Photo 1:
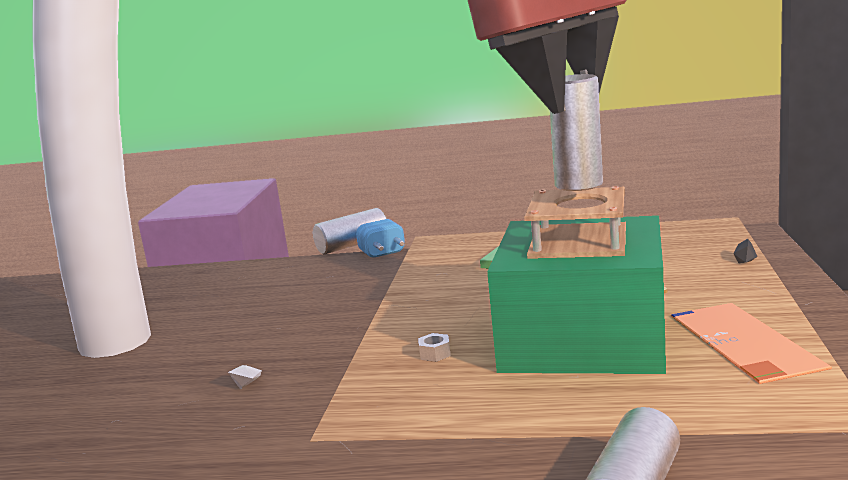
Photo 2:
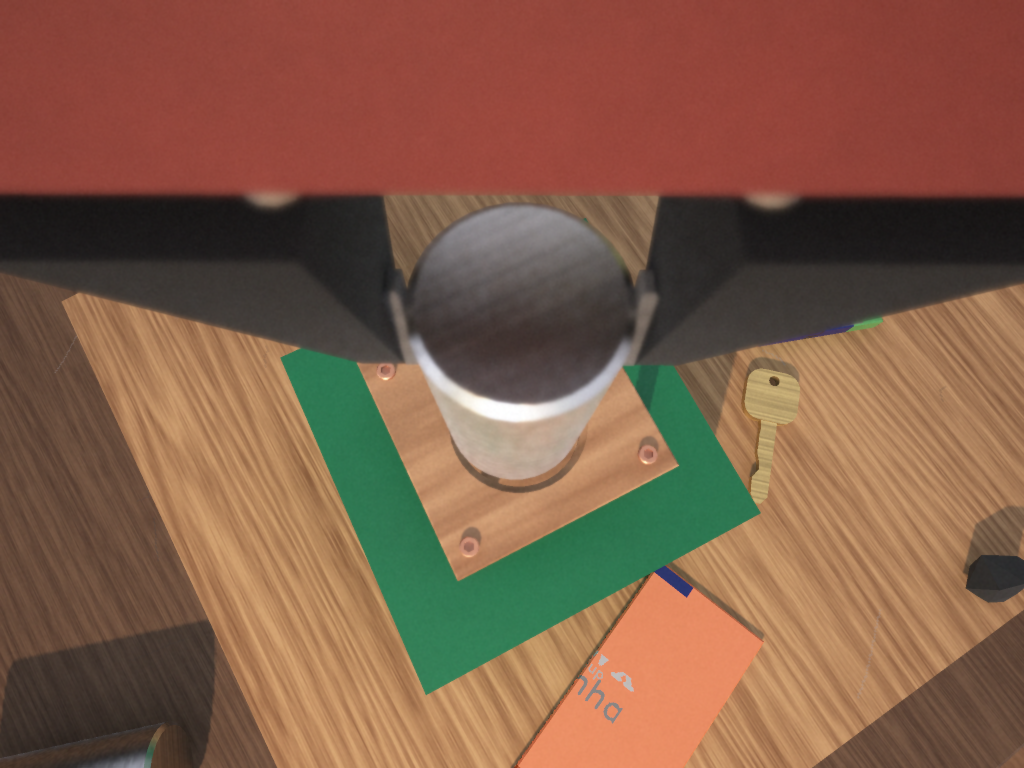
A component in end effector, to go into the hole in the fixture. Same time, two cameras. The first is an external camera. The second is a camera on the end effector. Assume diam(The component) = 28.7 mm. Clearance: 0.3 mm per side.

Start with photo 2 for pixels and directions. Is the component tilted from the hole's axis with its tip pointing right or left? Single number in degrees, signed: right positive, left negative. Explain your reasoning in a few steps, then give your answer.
Tip at (514, 414)
50 mm back along its center line: (519, 340)
If it were straight, that would be at (519, 340)
The difference has a component of 0.0 px right
At about 6.99 px/mm, that's 0.0 / 6.99 = 0.0 mm
Its rear end leans asin(0.0 / 50) = 0° that way
Answer: 0
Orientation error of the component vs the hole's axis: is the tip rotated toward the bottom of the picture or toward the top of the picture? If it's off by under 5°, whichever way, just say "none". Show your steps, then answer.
Tip at (514, 414)
50 mm back along its center line: (519, 340)
If it were straight, that would be at (519, 340)
The difference has a component of 0.0 px toward the bottom of the picture
At about 6.63 px/mm, that's 0.0 / 6.63 = 0.0 mm
Its rear end leans asin(0.0 / 50) = 0° that way
Answer: none
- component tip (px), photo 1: (578, 185)
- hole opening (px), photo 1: (580, 200)
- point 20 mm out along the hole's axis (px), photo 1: (578, 168)
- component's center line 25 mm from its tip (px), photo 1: (576, 144)
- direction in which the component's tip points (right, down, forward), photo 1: [0.11, 0.95, 0.30]
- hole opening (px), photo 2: (518, 422)
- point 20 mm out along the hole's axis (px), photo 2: (520, 403)
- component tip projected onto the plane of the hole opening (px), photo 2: (514, 423)
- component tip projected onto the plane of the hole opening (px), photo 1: (579, 201)
